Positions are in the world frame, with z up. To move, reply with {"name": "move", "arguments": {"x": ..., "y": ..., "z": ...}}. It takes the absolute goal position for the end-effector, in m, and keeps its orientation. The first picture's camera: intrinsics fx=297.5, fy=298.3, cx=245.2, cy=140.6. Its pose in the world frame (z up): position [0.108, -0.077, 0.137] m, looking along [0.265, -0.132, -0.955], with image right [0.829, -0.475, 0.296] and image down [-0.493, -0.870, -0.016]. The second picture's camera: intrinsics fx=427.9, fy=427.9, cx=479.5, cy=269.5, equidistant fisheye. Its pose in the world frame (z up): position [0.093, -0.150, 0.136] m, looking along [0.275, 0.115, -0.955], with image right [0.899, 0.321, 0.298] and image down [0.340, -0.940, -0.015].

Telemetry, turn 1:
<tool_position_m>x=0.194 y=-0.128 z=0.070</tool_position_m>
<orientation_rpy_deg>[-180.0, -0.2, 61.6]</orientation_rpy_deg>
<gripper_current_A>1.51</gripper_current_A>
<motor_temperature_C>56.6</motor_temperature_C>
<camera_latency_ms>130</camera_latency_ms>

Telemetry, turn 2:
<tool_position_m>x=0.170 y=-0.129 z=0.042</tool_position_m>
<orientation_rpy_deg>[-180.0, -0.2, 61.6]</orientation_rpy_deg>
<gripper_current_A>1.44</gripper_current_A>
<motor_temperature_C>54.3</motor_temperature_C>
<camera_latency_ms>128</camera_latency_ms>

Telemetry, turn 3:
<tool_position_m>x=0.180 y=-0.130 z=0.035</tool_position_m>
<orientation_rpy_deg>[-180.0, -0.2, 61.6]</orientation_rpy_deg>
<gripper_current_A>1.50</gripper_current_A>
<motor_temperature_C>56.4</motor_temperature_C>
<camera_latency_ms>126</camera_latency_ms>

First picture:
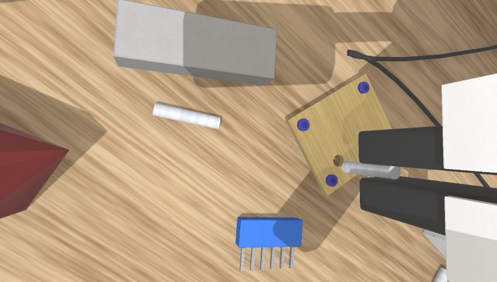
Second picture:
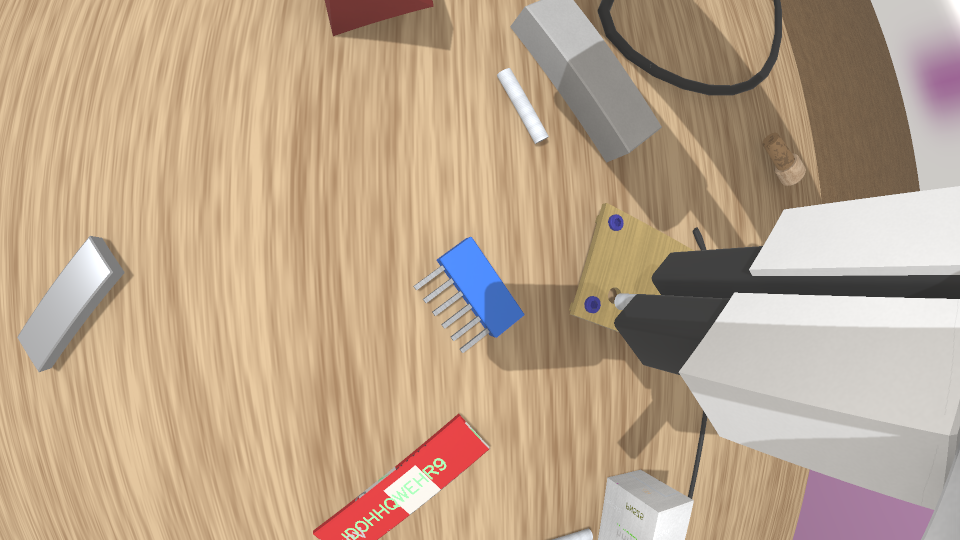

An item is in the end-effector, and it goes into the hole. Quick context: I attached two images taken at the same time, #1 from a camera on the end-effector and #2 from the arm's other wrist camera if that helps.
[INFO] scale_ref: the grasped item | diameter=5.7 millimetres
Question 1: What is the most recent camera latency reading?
126 ms
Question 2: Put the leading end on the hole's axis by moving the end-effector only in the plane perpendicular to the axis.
{"name": "move", "arguments": {"x": 0.181, "y": -0.128, "z": 0.035}}
